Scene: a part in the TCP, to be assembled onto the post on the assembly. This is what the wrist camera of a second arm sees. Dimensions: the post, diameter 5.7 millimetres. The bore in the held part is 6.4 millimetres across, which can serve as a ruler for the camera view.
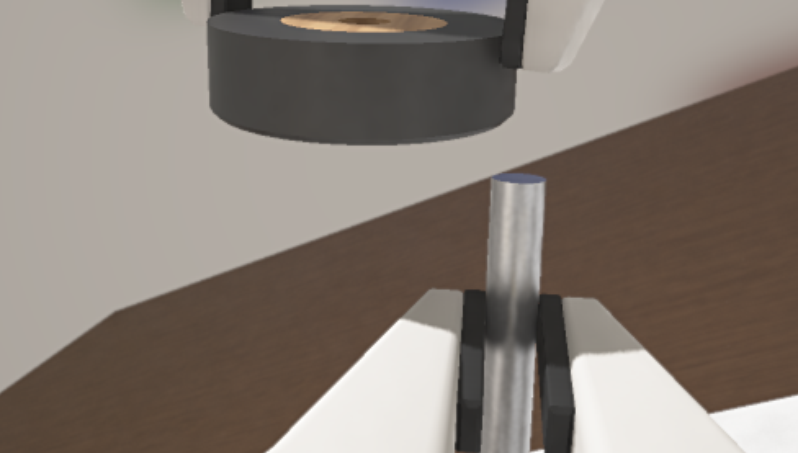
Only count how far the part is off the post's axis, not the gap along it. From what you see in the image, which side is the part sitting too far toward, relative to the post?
The left
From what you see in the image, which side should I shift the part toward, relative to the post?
The right
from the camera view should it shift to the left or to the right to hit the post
to the right
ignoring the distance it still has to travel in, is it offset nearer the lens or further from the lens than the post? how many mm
further from the lens, 13.5 mm
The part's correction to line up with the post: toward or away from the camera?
Toward
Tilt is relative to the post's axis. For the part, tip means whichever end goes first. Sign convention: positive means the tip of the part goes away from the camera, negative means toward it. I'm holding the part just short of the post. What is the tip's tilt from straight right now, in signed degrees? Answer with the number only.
6
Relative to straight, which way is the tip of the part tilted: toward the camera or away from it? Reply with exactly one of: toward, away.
away
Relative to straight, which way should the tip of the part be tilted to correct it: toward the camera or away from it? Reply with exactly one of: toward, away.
toward
